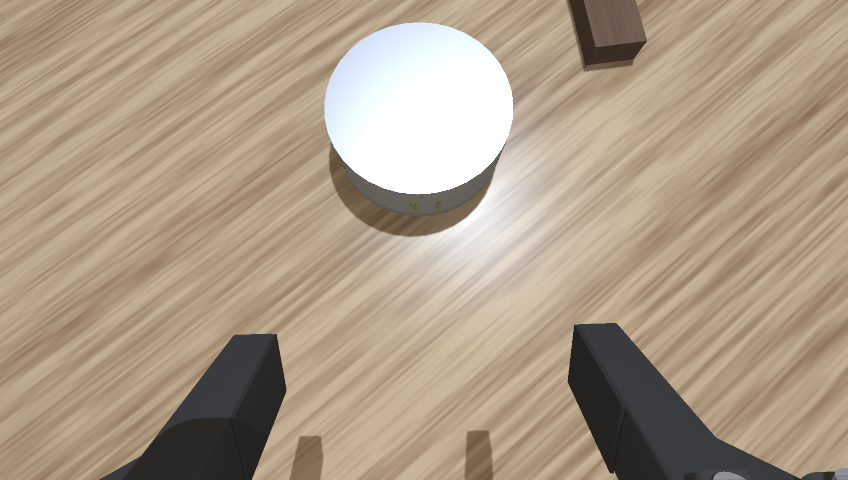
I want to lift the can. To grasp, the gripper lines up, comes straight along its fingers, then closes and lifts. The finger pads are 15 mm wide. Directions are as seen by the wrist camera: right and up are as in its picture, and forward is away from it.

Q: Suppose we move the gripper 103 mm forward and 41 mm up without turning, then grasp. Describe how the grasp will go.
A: A finger catches its edge, and pushes it aside.

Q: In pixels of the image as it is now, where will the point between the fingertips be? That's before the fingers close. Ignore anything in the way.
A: (424, 204)

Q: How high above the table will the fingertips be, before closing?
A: 28 mm
